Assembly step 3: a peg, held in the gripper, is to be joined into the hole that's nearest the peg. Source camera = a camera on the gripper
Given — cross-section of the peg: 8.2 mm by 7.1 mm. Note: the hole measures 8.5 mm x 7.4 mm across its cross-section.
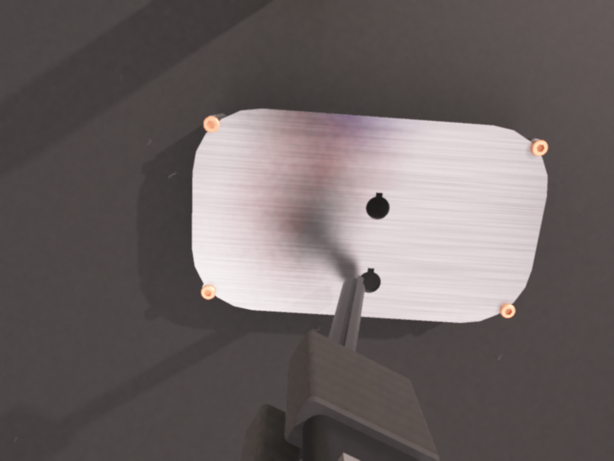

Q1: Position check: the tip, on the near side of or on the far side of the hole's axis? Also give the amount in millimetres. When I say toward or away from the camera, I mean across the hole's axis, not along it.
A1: near side, 2.4 mm
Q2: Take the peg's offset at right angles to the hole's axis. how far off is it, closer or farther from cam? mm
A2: closer, 2.4 mm
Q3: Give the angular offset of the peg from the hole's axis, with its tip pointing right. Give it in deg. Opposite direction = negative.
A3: 10
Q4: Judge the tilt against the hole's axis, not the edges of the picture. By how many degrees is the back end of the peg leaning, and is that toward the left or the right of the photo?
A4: 10°, toward the left.
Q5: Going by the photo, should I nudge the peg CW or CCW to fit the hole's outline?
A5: Nudge it 25° CCW.
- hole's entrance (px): [369, 282]
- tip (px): [353, 288]
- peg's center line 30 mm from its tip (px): [343, 336]
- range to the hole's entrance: 15.9 cm
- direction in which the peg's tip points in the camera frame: [0.17, -0.29, 0.94]
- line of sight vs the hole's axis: 23°
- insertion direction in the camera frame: [-0.01, -0.26, 0.96]
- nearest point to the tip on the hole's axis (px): [372, 289]
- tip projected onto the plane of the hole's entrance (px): [351, 280]
